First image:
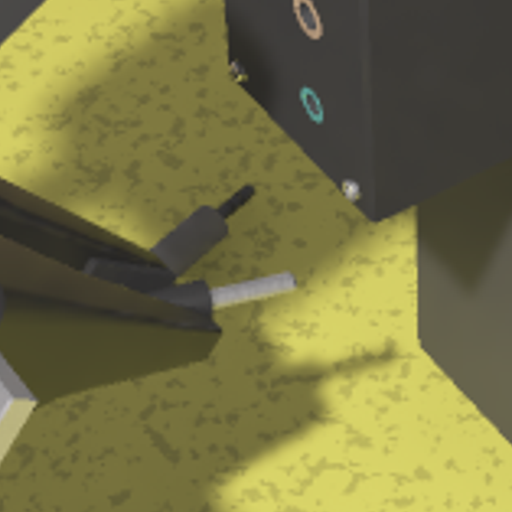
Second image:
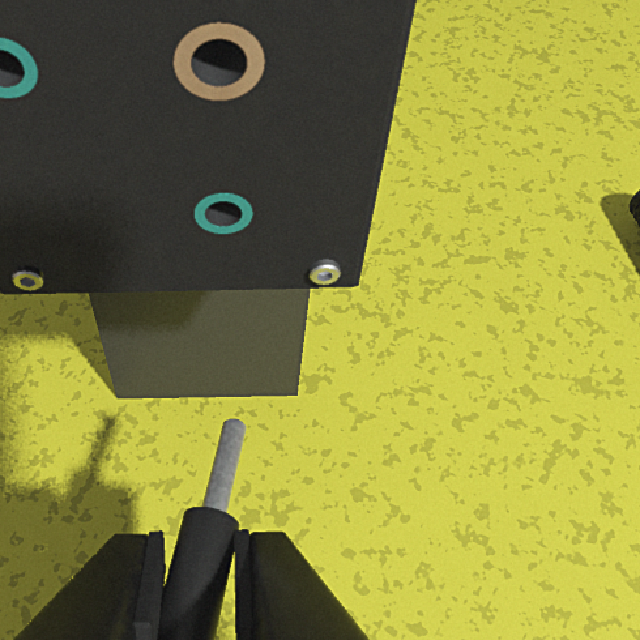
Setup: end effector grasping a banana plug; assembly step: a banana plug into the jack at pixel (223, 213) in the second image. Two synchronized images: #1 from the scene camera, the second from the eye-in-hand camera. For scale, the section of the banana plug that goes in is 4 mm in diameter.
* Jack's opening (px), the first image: (312, 104)
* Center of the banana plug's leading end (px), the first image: (294, 280)
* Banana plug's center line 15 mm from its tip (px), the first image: (221, 297)
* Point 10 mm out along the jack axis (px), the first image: (267, 125)
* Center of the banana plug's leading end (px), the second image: (235, 423)
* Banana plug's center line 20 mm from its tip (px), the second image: (208, 532)
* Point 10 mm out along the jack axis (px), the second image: (224, 277)
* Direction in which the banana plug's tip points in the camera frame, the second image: [0.21, -0.77, 0.60]
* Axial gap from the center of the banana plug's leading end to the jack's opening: 7.0 mm
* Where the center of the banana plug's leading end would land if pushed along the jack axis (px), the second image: (234, 386)
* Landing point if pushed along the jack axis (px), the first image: (323, 266)
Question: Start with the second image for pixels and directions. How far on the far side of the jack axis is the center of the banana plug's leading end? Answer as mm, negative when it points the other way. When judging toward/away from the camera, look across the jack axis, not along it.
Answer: 42.9
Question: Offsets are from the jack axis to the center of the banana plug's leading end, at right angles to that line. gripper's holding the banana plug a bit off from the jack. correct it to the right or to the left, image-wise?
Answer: to the left
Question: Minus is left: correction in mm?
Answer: -1.2 mm
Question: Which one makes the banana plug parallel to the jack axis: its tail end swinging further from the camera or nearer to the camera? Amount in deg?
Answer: Further, 5 degrees
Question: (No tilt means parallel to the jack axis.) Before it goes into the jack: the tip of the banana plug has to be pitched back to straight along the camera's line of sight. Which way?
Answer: Toward the lens
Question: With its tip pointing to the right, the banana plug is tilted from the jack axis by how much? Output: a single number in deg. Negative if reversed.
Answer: 13
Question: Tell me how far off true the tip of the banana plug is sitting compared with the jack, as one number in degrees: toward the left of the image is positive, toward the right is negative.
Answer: -13°
